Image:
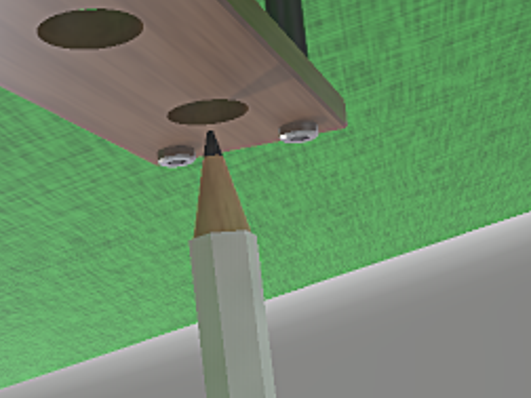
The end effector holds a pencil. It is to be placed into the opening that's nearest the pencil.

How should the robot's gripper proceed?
It's lined up and straight, so push it straight in.
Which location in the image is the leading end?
(210, 131)
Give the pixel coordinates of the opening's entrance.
(207, 112)
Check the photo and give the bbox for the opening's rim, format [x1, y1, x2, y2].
[166, 99, 248, 125]
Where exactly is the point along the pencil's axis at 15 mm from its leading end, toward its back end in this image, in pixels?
(224, 253)
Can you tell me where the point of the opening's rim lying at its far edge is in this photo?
(209, 124)
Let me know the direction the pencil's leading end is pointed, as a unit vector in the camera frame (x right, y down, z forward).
[-0.12, -0.99, 0.06]
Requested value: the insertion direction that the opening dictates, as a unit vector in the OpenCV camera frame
[-0.12, -0.99, 0.06]
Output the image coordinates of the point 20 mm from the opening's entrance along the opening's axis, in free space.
(226, 274)
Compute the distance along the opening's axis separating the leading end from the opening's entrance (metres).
0.0024
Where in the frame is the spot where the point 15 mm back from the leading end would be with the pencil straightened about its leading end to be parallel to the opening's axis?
(224, 253)
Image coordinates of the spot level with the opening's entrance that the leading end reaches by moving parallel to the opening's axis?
(208, 112)
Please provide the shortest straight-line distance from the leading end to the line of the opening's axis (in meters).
0.0000
